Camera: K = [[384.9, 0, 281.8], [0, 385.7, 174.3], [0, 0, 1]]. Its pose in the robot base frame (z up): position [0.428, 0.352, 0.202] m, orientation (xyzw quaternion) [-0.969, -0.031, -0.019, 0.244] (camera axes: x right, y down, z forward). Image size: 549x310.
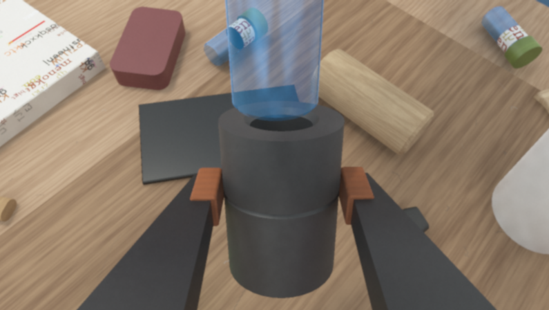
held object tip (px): (275, 104)
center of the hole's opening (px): (281, 118)
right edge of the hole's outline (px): (313, 118)
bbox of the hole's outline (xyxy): [249, 108, 313, 128]
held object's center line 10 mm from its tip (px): (274, 53)
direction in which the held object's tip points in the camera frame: [0.00, 0.83, 0.55]
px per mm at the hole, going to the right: 3.5
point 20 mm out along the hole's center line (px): (281, 44)
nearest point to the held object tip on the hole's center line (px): (281, 72)
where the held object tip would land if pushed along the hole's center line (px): (275, 161)

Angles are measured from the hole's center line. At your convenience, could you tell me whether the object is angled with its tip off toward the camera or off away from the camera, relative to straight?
Away

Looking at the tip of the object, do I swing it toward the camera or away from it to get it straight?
Toward

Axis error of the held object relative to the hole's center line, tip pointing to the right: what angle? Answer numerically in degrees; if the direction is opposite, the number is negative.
-0.1

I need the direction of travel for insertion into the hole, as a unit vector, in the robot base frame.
[0.07, -0.58, -0.82]

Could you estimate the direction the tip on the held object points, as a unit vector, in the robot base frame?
[0.07, -0.47, -0.88]

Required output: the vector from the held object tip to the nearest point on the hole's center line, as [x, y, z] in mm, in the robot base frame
[0.8, 24.2, -17.0]

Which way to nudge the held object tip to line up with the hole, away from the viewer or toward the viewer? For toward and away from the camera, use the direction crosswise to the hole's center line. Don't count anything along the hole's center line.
away

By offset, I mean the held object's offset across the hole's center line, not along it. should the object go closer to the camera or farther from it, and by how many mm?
farther from the camera, 29.6 mm
